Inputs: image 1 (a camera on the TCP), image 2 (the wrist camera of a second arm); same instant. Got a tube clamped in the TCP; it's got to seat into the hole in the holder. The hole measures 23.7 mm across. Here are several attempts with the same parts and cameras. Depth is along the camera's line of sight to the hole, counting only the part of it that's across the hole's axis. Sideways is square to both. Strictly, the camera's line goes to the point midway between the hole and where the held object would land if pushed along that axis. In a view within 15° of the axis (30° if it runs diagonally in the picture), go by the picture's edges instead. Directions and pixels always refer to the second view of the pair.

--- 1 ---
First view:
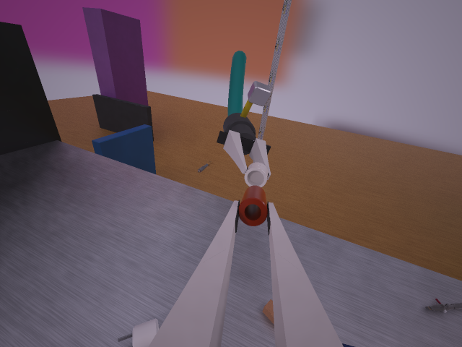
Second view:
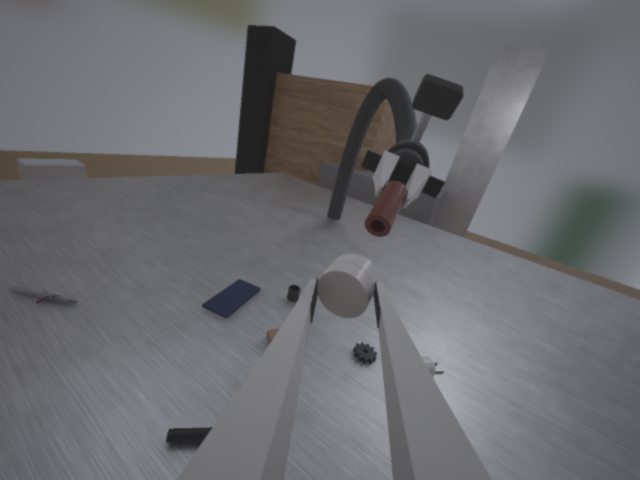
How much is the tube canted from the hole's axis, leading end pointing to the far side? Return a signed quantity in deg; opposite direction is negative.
16
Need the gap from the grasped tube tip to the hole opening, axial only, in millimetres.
65.3

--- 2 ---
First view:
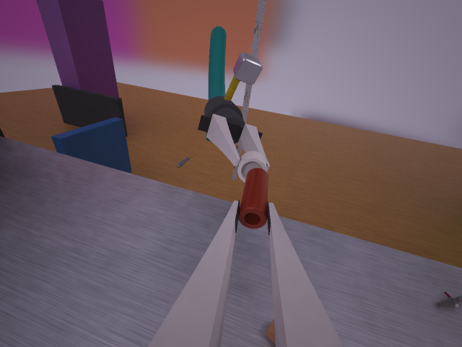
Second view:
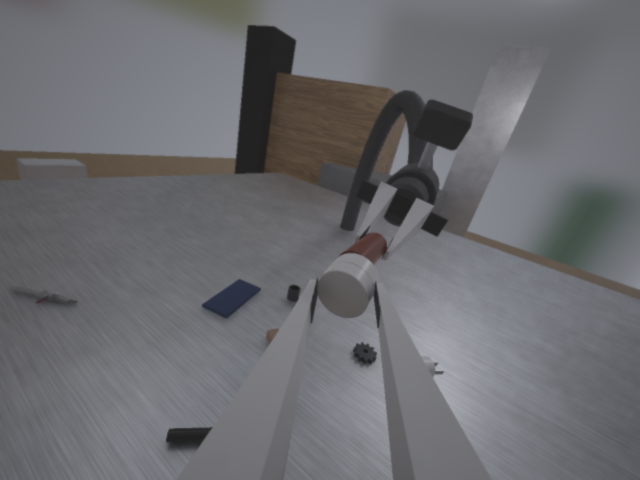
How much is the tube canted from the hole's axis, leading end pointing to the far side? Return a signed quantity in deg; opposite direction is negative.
-7
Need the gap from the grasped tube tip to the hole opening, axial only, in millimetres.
9.8

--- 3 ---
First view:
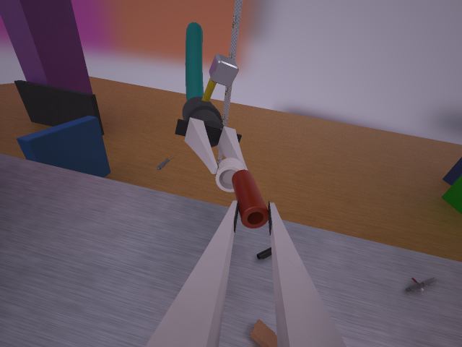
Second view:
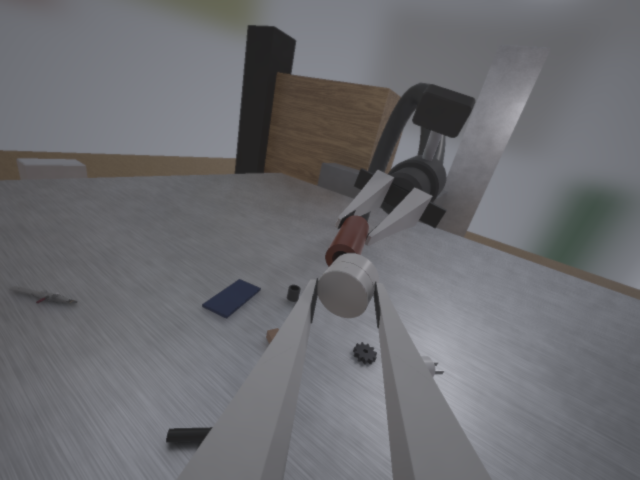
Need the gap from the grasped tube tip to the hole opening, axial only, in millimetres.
4.3

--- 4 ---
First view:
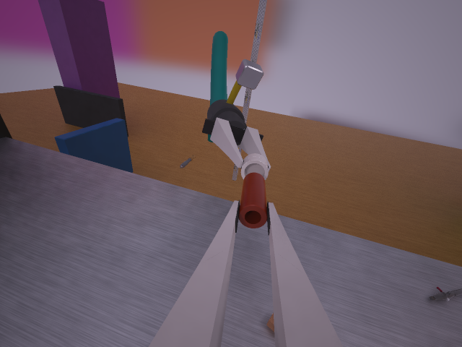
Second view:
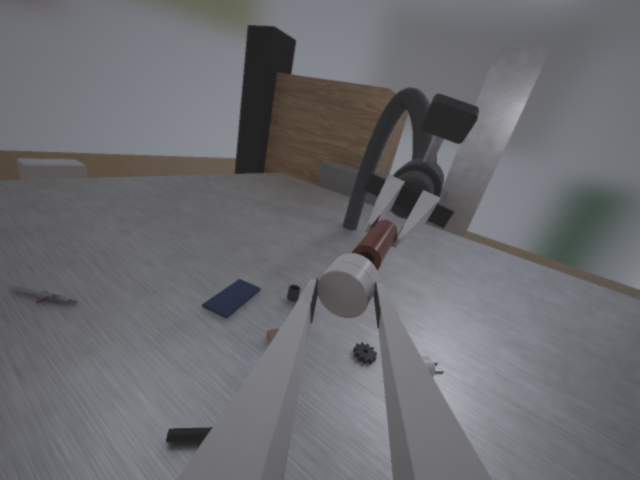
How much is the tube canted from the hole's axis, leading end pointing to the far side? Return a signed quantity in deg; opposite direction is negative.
0
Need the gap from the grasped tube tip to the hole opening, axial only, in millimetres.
23.9

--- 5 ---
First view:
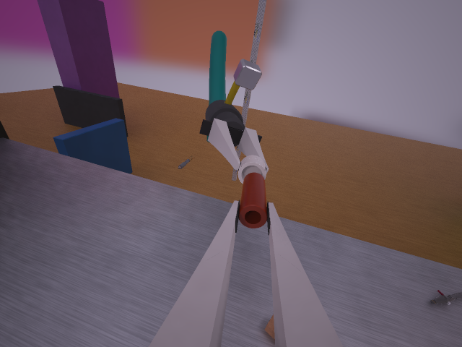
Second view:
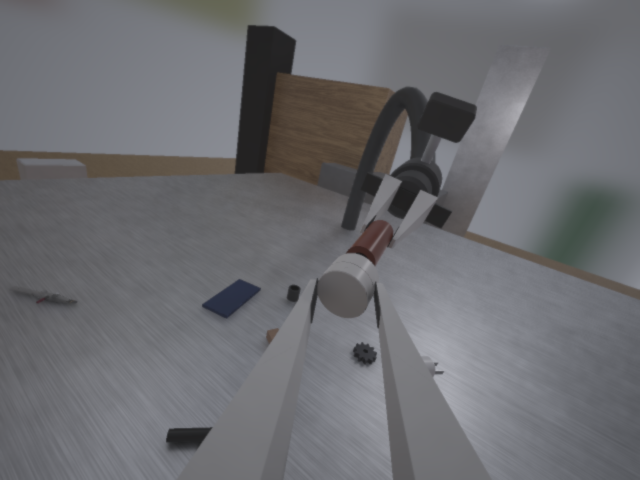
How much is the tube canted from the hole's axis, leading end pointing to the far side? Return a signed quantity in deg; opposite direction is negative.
0
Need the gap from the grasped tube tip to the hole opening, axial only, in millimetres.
18.1

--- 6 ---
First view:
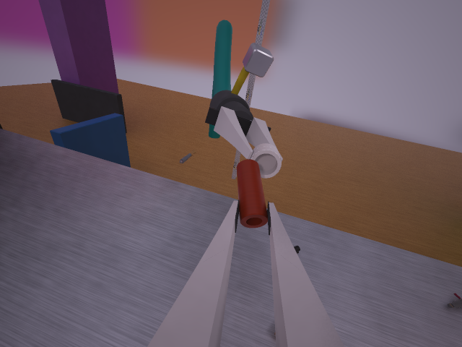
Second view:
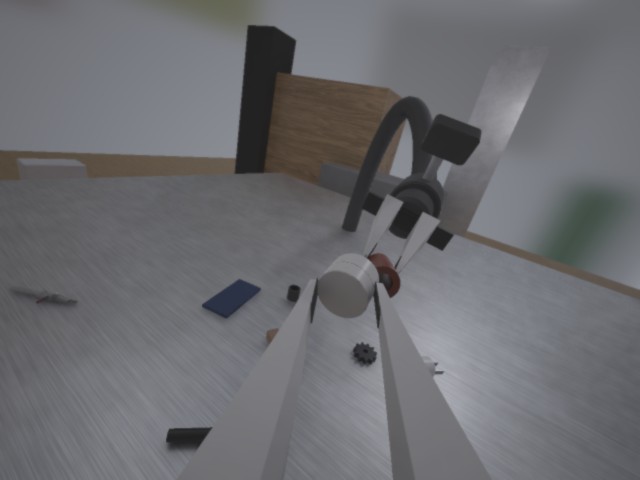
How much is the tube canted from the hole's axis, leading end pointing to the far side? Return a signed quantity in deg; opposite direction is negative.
-23
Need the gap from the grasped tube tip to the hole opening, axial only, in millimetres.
9.3
